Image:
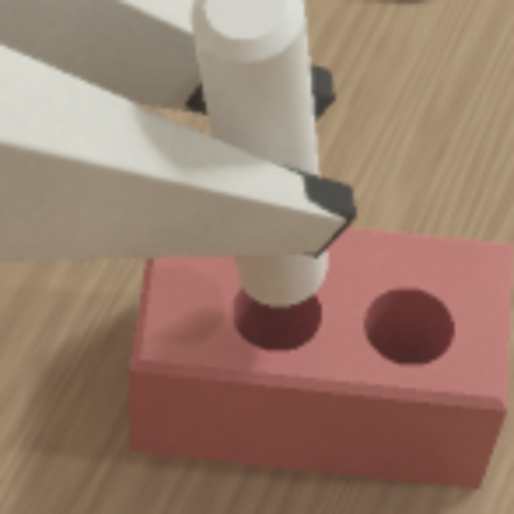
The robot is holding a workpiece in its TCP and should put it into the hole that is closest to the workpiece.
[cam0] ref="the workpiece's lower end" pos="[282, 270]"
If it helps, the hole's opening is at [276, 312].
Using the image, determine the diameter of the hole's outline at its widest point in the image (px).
90 px
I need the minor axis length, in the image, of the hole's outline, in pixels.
77 px
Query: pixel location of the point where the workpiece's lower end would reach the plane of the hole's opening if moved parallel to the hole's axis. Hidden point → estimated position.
[277, 308]
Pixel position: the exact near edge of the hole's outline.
[272, 351]
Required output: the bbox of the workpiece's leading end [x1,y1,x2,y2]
[250, 242, 314, 299]
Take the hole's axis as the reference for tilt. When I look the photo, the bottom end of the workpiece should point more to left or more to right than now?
left
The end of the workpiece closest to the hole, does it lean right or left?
It leans right.
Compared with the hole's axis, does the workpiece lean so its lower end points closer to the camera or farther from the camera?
farther
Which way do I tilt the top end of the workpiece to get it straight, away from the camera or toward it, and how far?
Away from the camera, 7 degrees
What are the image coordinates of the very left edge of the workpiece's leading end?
[250, 268]
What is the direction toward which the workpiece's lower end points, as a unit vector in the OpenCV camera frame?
[0.12, 0.40, 0.91]
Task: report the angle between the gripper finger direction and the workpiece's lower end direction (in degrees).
55 degrees
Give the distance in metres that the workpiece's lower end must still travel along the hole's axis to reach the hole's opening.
0.0113 m
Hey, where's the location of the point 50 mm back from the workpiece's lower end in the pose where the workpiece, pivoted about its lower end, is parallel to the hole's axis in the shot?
[307, 73]
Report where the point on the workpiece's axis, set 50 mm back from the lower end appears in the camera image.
[259, 106]
